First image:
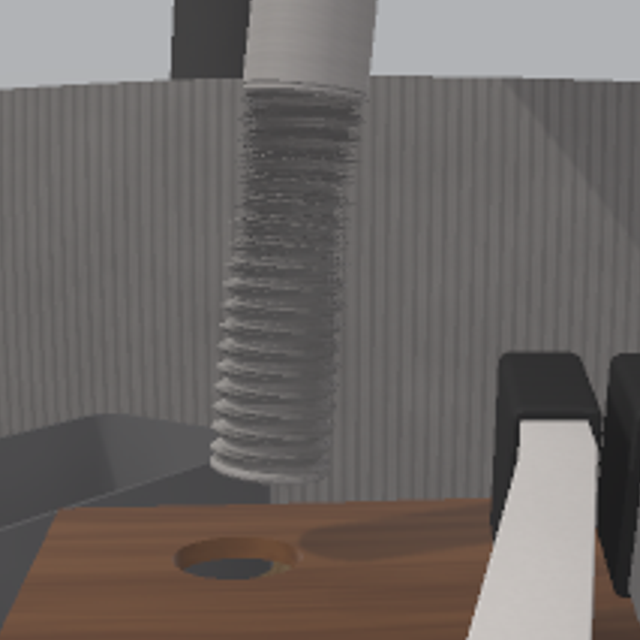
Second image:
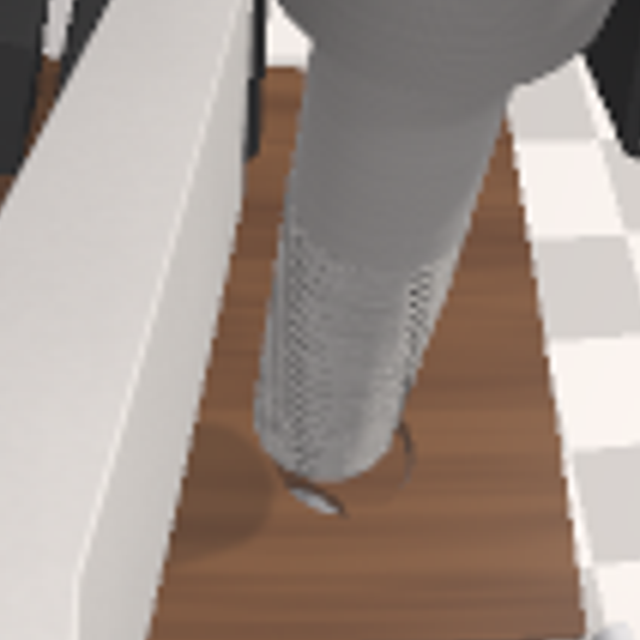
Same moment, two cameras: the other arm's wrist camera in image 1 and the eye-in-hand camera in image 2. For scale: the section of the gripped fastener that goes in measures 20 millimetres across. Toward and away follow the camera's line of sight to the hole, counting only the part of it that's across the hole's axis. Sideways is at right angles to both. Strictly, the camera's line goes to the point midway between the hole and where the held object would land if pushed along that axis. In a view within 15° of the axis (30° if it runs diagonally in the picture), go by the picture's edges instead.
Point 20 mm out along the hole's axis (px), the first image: [233, 435]

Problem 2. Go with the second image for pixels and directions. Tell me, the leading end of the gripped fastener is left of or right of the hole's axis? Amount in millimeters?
4 mm left

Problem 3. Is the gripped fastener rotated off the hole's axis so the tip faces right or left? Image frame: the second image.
Right

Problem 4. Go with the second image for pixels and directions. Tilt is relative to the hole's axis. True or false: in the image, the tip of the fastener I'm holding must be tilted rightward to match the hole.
False
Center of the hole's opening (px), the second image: [342, 448]
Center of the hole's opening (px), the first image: [237, 556]
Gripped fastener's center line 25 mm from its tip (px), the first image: [283, 313]
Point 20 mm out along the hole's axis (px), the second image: [373, 389]

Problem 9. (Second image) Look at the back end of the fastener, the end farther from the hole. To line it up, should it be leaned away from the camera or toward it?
Away

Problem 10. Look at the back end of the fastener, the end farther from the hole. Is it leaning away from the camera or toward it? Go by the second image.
Toward it
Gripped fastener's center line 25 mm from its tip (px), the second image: [345, 337]
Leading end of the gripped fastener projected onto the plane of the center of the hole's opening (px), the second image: [305, 456]

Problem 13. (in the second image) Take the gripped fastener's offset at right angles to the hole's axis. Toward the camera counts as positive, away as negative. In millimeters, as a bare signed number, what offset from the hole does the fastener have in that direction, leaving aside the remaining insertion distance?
4

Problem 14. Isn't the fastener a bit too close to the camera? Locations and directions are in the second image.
Yes
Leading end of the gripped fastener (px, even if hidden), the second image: [324, 417]
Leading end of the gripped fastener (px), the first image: [269, 470]
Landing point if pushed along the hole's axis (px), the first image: [271, 553]

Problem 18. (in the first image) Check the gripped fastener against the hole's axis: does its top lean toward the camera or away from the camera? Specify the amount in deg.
1 degree away

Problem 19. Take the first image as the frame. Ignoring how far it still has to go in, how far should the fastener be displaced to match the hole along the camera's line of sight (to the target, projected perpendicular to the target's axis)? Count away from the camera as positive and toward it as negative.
-1 mm

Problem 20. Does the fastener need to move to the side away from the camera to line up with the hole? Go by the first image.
No
